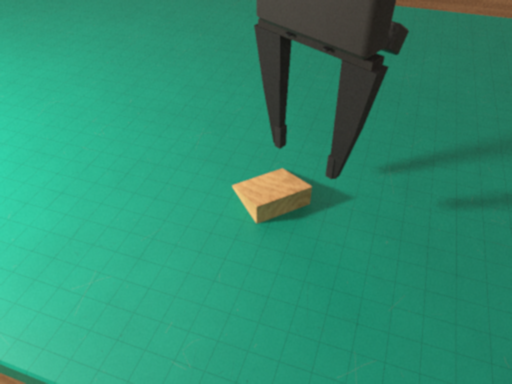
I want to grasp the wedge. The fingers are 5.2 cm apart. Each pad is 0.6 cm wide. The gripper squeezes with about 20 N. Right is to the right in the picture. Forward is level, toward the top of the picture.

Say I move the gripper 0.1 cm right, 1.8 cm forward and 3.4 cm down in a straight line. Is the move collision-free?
Yes
